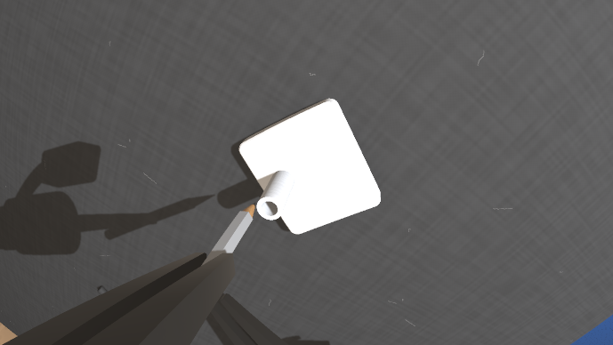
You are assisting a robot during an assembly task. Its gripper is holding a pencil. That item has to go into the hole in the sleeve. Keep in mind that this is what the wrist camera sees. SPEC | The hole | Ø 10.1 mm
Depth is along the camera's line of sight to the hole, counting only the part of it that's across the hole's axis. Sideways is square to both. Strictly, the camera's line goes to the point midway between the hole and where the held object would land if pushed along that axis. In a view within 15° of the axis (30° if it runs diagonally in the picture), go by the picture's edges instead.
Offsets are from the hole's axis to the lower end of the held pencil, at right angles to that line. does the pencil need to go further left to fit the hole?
no
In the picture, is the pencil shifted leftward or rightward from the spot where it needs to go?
It's shifted leftward.
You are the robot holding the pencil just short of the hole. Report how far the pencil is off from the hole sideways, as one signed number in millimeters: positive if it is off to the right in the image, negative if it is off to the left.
-9.1 mm
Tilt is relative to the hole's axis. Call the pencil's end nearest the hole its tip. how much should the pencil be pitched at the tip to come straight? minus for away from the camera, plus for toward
+7°
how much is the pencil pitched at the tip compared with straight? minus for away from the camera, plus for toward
-7°
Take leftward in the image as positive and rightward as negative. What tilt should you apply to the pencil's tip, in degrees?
3°
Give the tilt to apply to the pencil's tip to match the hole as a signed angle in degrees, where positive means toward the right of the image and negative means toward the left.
-3°
